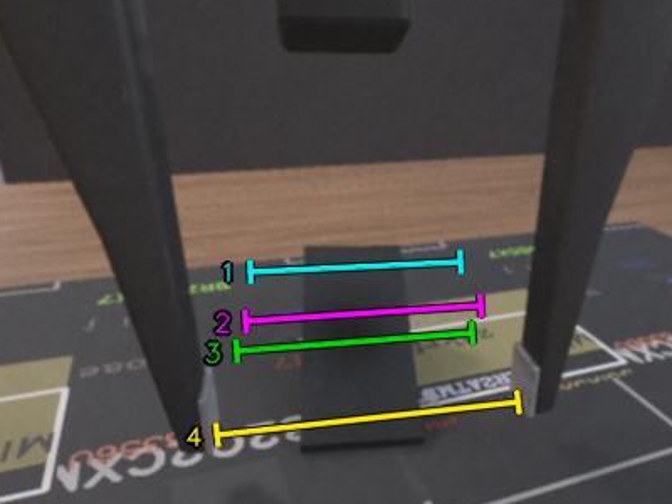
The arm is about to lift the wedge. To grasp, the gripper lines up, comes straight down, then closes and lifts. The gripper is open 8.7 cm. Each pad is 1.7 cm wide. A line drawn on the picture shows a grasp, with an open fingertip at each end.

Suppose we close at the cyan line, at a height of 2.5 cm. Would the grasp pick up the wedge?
No.
